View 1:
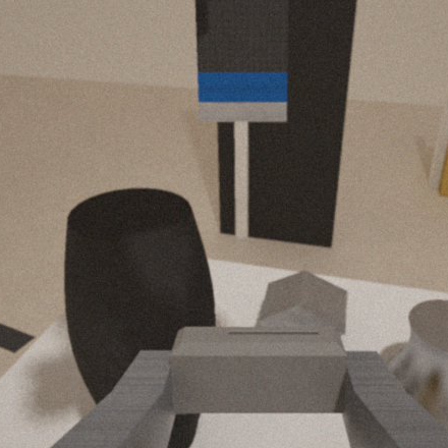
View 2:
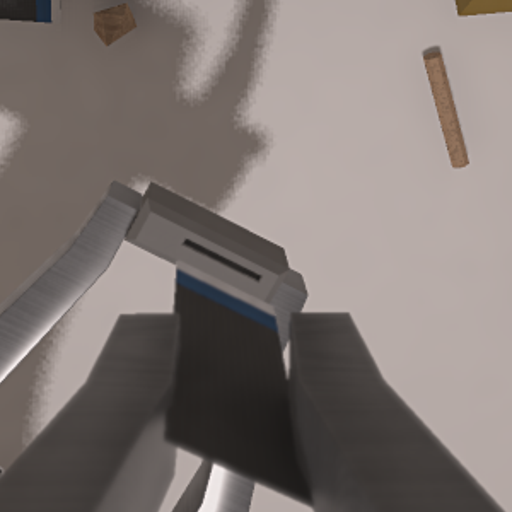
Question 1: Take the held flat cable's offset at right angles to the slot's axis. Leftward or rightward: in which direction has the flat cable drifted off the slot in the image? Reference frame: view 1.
Leftward
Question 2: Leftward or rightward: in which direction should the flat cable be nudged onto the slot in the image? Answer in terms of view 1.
Rightward
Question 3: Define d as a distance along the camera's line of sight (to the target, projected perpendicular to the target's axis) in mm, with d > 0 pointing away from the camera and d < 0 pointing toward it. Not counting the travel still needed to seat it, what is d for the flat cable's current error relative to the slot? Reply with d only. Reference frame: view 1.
10.6
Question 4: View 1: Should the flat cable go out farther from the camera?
No
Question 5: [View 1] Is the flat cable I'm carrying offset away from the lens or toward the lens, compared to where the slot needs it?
It's offset away from the lens.
